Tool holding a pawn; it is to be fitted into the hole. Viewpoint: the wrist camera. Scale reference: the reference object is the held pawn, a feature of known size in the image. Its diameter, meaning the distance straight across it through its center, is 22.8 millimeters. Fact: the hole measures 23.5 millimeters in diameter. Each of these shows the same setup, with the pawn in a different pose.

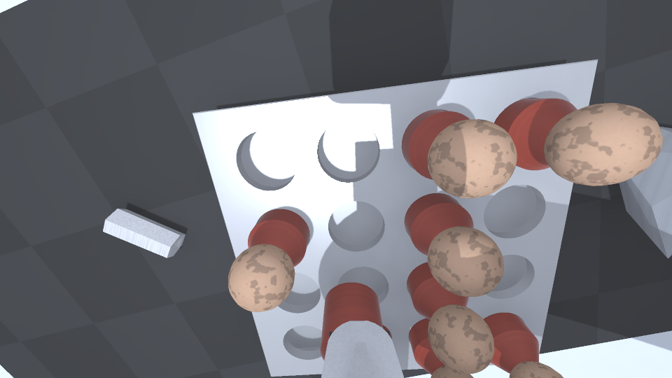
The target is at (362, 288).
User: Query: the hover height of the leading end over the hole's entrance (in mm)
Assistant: 8

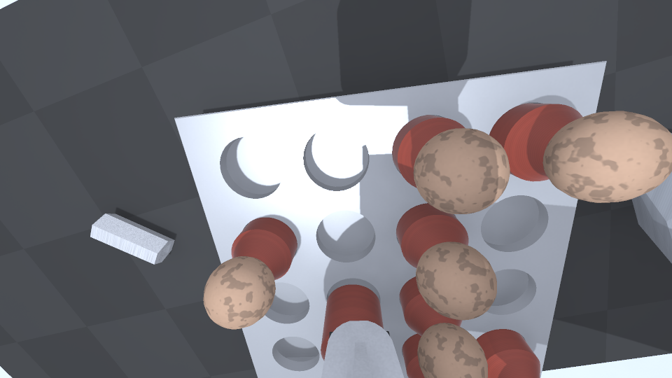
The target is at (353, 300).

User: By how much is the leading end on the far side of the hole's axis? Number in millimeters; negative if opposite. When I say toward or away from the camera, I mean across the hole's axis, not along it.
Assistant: 0

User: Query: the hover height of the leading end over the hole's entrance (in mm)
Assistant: 3

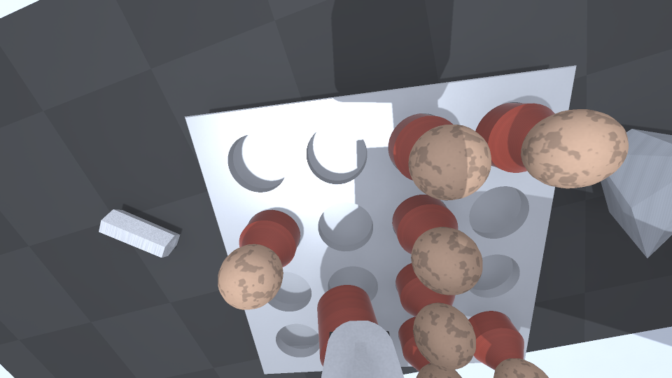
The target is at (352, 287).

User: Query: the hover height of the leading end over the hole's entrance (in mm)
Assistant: 11

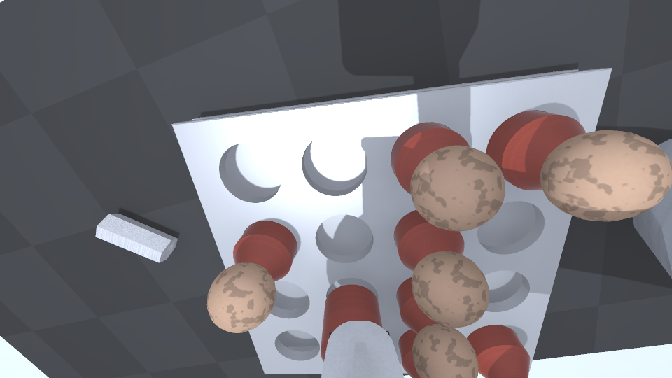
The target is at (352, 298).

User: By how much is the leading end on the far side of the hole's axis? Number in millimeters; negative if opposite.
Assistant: -2

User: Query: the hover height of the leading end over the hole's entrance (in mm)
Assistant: 6

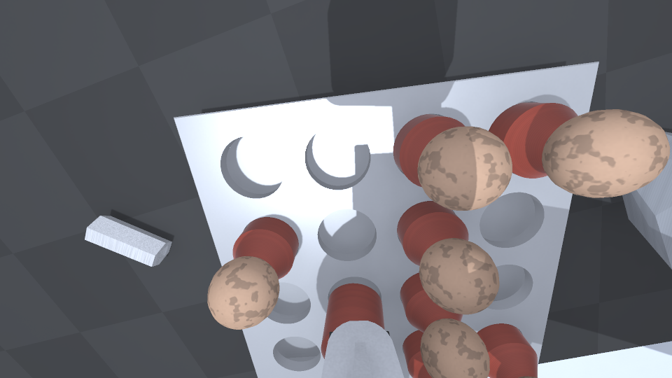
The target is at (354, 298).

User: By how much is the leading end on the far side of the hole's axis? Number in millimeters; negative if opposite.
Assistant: 0

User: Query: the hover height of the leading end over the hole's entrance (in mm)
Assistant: 3

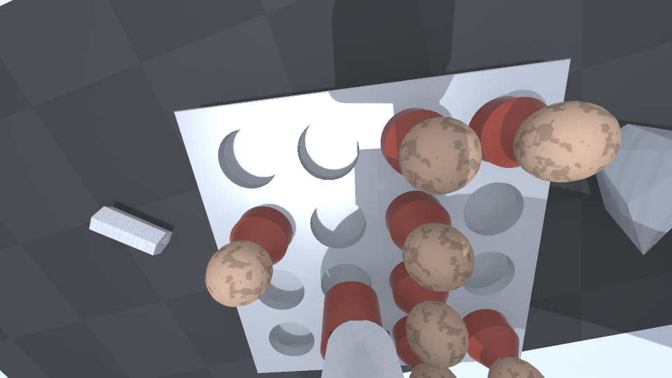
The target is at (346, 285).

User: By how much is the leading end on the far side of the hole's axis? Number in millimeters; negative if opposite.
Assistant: 0

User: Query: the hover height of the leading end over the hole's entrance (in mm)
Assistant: 10

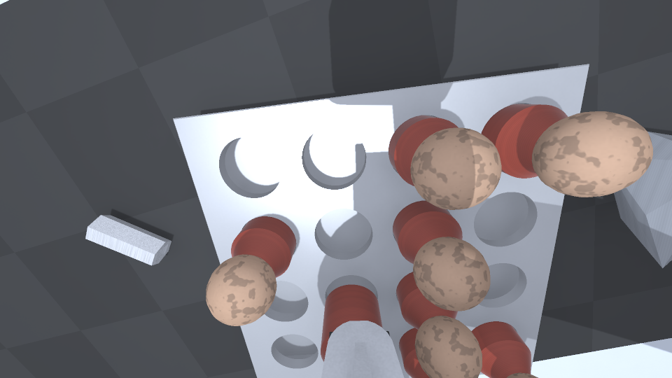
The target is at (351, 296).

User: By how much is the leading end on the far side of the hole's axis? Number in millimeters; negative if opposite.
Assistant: 0

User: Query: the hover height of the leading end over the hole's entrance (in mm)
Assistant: 5

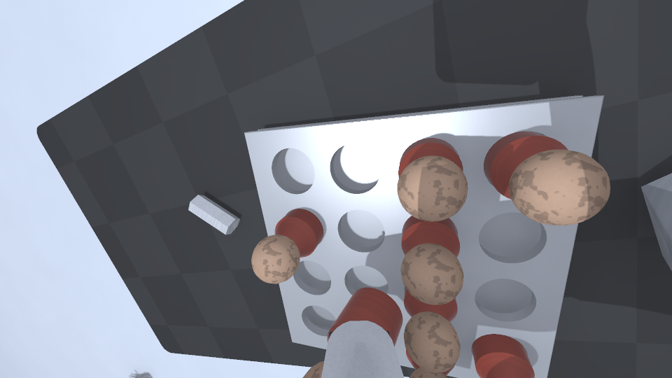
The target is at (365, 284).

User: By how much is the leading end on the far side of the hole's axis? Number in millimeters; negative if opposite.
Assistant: -10

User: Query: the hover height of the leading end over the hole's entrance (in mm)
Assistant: 24
